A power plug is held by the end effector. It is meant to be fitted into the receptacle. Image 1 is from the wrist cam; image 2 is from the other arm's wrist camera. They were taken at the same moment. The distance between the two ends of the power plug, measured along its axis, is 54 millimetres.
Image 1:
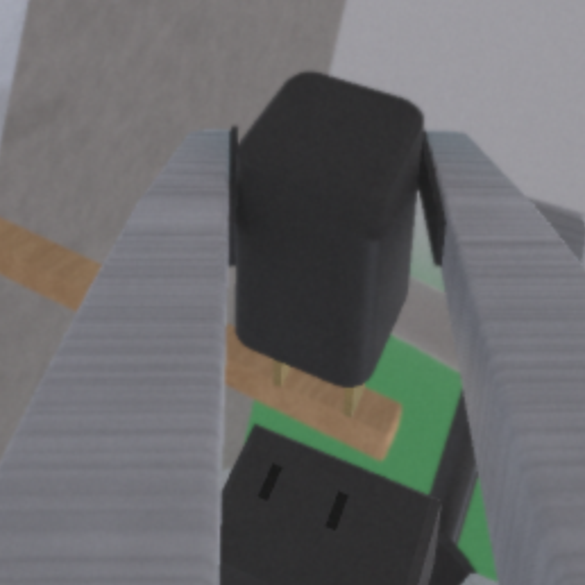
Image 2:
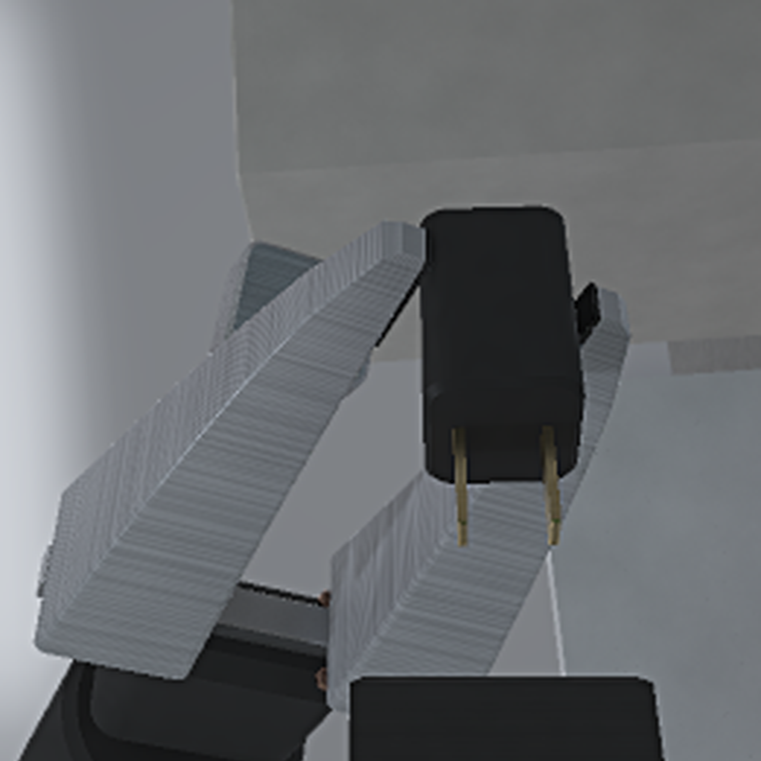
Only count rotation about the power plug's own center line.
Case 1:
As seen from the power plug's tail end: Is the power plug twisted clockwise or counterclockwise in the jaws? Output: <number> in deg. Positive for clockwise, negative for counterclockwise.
26

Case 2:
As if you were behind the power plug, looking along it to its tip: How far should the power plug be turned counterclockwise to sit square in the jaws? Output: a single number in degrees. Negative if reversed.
26

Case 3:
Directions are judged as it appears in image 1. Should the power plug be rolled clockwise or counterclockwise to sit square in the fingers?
Counterclockwise
